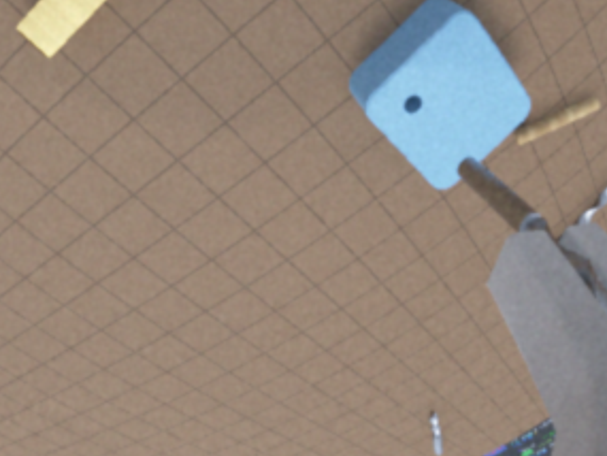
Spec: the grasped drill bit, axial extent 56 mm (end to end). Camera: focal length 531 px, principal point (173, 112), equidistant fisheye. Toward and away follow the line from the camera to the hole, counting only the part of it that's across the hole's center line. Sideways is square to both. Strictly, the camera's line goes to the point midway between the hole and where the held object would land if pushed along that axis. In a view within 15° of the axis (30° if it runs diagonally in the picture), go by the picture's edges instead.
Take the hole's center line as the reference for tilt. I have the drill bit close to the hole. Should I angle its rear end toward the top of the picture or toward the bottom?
Bottom
